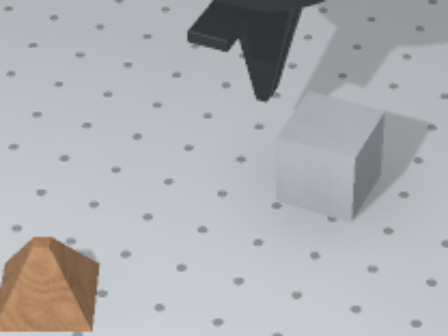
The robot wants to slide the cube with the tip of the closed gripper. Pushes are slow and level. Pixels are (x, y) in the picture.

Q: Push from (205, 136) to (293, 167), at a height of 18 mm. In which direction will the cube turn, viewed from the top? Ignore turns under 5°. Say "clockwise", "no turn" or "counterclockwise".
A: counterclockwise
